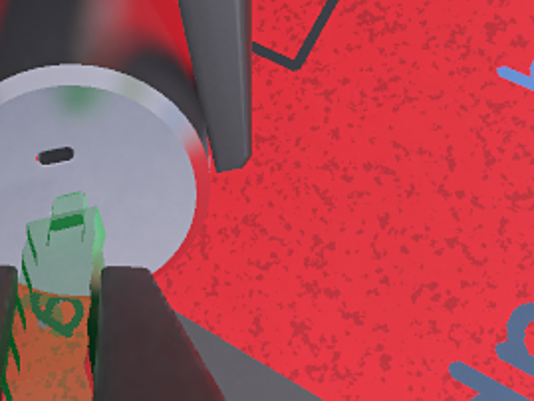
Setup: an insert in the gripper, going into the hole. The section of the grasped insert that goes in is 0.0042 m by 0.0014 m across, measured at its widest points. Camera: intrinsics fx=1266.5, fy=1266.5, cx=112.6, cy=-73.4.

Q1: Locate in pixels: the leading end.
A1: (70, 198)

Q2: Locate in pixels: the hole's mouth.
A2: (55, 156)

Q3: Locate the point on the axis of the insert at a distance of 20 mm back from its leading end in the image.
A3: (60, 282)

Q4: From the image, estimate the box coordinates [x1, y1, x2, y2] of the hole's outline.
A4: [37, 147, 74, 165]

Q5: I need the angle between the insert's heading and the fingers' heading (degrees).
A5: 0

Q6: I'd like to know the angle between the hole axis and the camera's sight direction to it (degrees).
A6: 31

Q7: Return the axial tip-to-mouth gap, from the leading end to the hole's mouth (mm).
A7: 10

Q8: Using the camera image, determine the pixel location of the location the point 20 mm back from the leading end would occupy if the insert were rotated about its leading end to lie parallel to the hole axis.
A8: (57, 304)

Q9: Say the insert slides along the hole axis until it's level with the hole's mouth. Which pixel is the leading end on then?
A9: (75, 153)

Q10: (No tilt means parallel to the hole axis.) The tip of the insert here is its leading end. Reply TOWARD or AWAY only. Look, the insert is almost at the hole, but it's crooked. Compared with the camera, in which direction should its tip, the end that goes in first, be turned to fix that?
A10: TOWARD

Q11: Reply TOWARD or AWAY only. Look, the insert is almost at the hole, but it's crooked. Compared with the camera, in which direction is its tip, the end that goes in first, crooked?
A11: AWAY

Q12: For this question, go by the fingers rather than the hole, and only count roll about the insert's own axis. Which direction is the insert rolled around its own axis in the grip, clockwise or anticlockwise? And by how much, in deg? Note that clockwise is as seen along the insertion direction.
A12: 15 degrees anticlockwise

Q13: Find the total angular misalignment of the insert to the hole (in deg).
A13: 8
